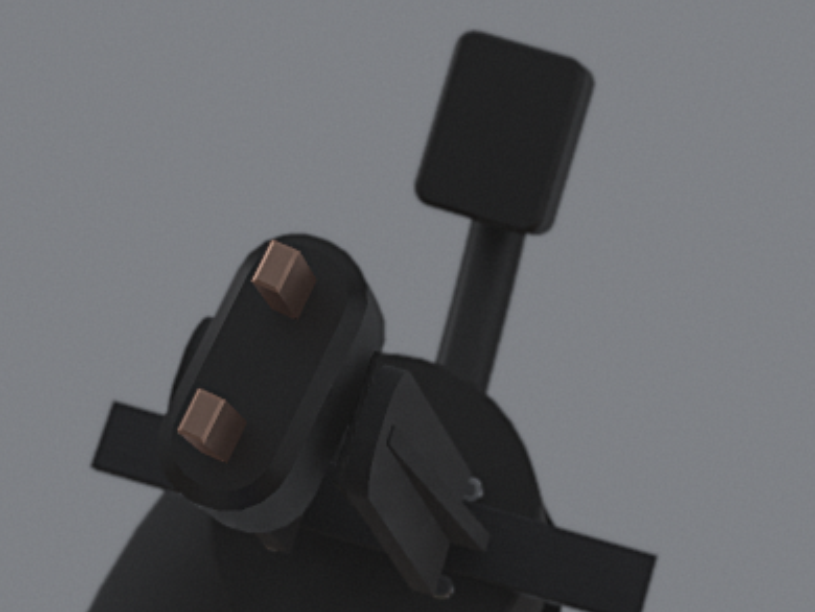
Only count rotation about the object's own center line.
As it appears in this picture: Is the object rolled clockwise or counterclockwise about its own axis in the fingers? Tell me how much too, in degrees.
clockwise, 8°
